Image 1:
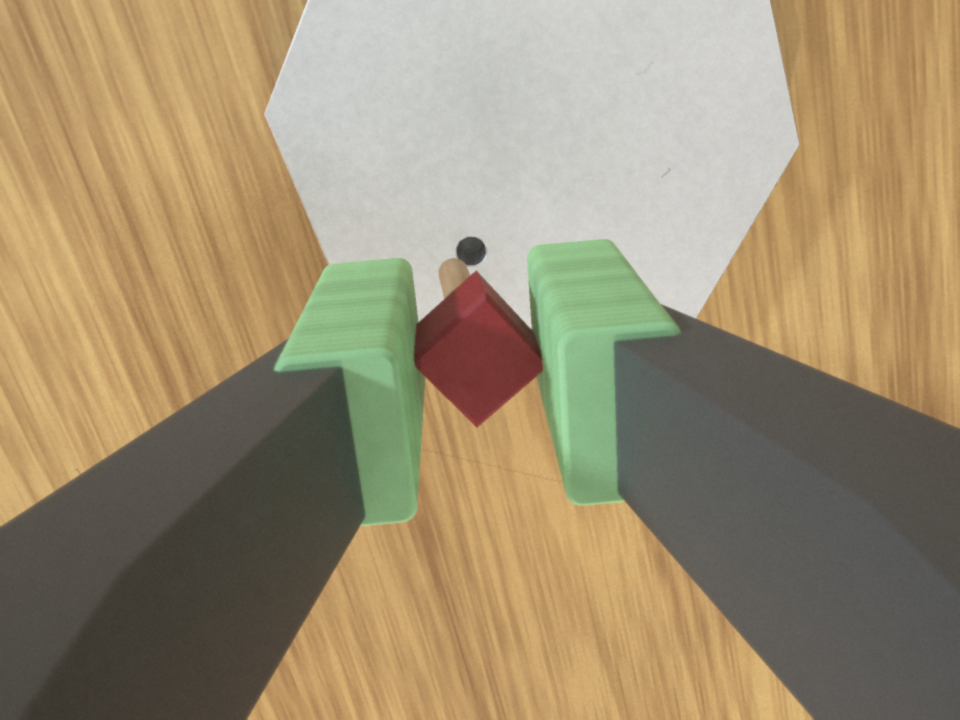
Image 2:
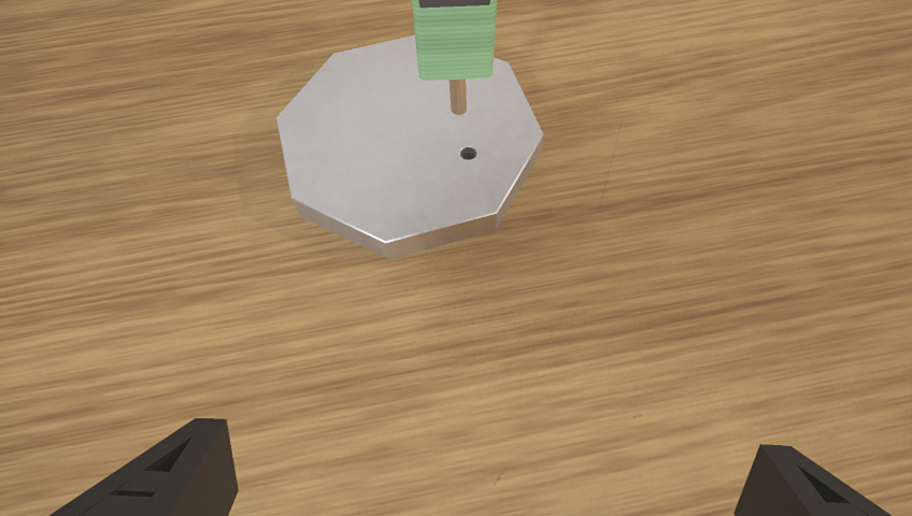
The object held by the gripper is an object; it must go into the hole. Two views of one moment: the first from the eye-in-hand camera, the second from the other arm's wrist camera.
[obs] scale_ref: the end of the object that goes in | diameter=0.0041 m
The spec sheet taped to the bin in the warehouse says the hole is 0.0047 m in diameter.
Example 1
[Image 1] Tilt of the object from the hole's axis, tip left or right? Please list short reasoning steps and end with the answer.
Tip at (453, 272)
30 mm back along its center line: (474, 342)
If it were straight, that would be at (456, 348)
The difference has a component of 18.2 px right
At about 9.74 px/mm, that's 18.2 / 9.74 = 1.9 mm
Its tail end leans asin(1.9 / 30) = 4° that way, so its tip points left
Answer: left

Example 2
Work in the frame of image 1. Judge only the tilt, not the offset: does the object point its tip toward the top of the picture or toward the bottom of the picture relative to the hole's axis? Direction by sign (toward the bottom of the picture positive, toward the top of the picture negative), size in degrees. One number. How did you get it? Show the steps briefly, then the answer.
Tip at (453, 272)
30 mm back along its center line: (474, 342)
If it were straight, that would be at (456, 348)
The difference has a component of 5.4 px toward the top of the picture
At about 9.16 px/mm, that's 5.4 / 9.16 = 0.6 mm
Its tail end leans asin(0.6 / 30) = 1° that way, so its tip points toward the bottom of the picture
Answer: 1

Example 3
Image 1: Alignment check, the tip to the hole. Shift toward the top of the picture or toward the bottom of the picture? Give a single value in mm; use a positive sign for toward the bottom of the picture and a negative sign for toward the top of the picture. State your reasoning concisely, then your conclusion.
Tip at (453, 272), hole at (471, 251)
Gap along the axis ≈ 21.0 mm
Pushed straight in, it lands at (451, 238)
Its miss has a component of 13.7 px toward the top of the picture
Scale that way ≈ 6.17 px/mm
Offset = 13.7 / 6.17 = 2.2 mm
Answer: 2.2

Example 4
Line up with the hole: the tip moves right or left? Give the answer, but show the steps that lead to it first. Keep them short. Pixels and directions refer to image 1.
Tip at (453, 272), hole at (471, 251)
Gap along the axis ≈ 21.0 mm
Pushed straight in, it lands at (451, 238)
Its miss has a component of 19.7 px left
Scale that way ≈ 6.27 px/mm
Offset = 19.7 / 6.27 = 3.1 mm
Answer: right

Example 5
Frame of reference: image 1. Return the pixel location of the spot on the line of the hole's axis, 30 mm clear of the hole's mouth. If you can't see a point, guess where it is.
(479, 307)

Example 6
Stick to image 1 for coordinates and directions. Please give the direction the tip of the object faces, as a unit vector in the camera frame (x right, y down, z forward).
[-0.10, -0.34, 0.94]

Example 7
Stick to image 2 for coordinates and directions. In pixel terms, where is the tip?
(458, 110)

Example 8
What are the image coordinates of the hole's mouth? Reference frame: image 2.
(468, 152)

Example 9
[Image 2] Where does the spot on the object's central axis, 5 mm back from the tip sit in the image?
(458, 95)

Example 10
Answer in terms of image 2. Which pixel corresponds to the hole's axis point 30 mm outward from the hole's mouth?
(467, 74)

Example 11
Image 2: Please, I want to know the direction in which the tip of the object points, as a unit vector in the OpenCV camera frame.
[0.05, 0.53, 0.85]

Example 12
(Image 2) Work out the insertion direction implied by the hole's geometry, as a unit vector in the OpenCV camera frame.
[0.03, 0.47, 0.88]

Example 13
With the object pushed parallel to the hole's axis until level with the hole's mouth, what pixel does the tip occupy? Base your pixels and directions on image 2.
(460, 161)

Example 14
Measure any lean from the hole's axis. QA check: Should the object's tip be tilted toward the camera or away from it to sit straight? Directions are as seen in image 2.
The tip should be tilted 4° away from the camera.

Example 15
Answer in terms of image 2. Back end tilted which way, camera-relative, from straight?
Away from the camera.
